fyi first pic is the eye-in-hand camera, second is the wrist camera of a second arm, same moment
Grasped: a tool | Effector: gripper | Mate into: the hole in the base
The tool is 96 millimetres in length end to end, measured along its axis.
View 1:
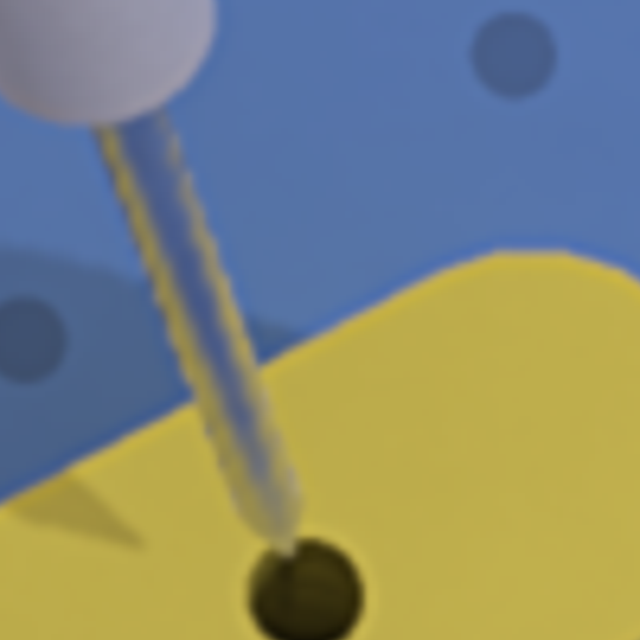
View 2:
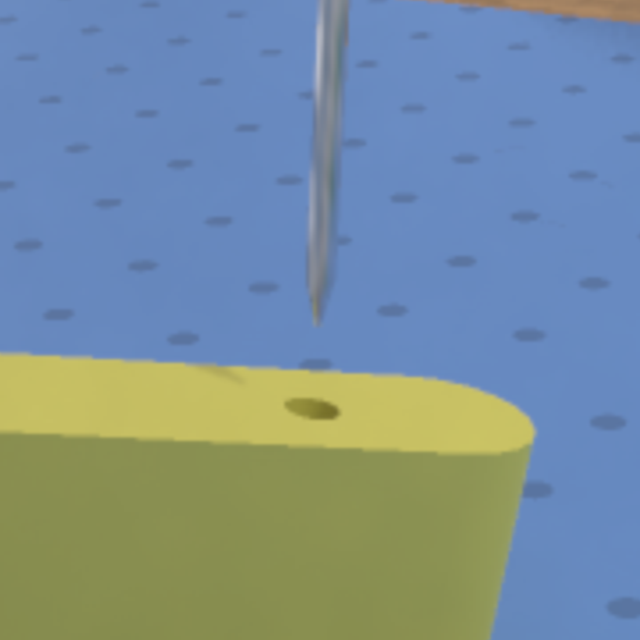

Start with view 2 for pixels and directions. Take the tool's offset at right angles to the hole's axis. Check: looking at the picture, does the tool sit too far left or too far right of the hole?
Too far left
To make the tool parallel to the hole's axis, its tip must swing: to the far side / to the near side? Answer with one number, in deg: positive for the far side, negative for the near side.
18
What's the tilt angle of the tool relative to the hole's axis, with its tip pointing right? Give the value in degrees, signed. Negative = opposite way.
7
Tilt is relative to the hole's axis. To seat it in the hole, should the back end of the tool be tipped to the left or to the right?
right
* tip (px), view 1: (287, 553)
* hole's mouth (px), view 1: (305, 595)
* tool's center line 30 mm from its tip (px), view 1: (138, 145)
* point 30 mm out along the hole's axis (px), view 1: (318, 437)
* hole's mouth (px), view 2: (312, 408)
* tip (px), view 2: (317, 326)
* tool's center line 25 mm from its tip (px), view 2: (331, 45)
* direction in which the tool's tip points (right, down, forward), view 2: [-0.05, 0.99, 0.11]
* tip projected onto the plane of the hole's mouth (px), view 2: (304, 405)
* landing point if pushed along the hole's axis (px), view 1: (285, 589)
